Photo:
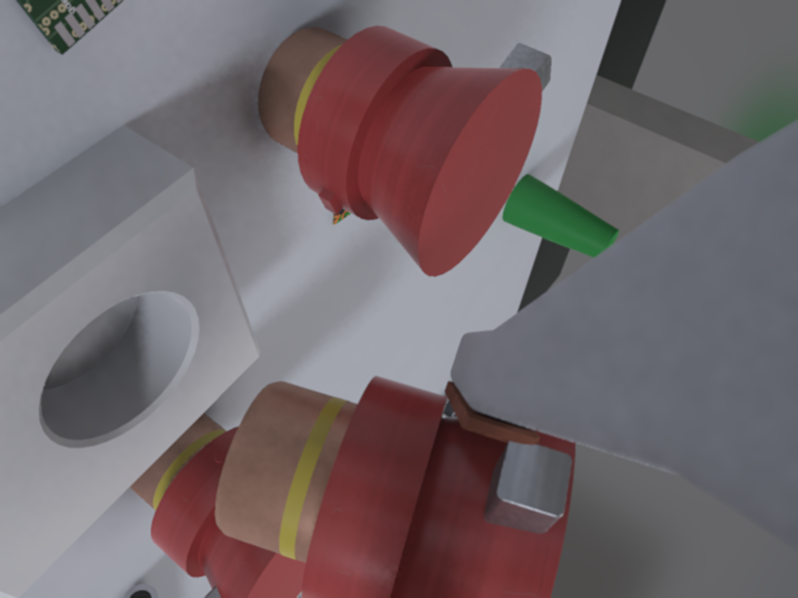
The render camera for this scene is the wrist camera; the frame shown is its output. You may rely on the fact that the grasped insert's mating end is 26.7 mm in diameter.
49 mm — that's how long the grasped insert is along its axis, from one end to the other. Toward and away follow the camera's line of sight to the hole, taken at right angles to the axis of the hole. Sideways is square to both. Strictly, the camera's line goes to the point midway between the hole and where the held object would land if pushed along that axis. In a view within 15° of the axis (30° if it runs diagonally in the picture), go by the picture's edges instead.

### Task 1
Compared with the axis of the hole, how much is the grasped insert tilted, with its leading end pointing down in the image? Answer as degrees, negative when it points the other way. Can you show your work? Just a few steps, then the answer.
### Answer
Leading end at (251, 454)
30 mm back along its center line: (419, 508)
If it were straight, that would be at (390, 565)
The difference has a component of 64.0 px up in the image
At about 6.5 px/mm, that's 64.0 / 6.5 = 9.8 mm
Its rear end leans asin(9.8 / 30) = 19° that way, so its leading end points down in the image
Answer: 19

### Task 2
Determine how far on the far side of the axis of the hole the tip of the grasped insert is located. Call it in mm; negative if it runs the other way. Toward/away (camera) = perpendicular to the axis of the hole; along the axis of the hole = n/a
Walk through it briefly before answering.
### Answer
Leading end at (251, 454), hole at (127, 370)
Gap along the axis ≈ 26.7 mm
Pushed straight in, it lands at (147, 371)
Its miss has a component of 14.9 px farther from the camera
Scale that way ≈ 3.2 px/mm
Offset = 14.9 / 3.2 = 4.7 mm
Answer: 4.7

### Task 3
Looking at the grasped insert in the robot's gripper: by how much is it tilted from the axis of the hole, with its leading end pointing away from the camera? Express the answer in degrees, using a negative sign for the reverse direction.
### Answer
-6
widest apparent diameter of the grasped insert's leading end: 156 px
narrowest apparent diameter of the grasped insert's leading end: 40 px
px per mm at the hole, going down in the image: 6.0
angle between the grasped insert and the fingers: 83°
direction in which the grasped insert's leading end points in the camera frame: [-0.96, -0.27, 0.13]
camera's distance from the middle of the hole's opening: 12.4 cm
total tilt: 20°
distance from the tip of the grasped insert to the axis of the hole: 5.1 mm
